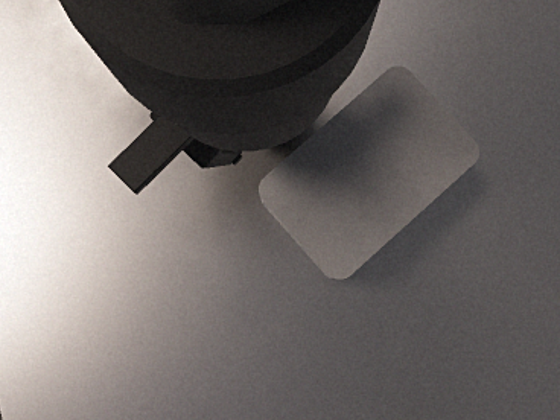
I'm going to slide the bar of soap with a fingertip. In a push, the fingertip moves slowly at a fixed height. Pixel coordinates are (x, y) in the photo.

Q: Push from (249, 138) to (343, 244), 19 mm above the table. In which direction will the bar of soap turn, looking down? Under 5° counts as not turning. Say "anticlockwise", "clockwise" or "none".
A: anticlockwise
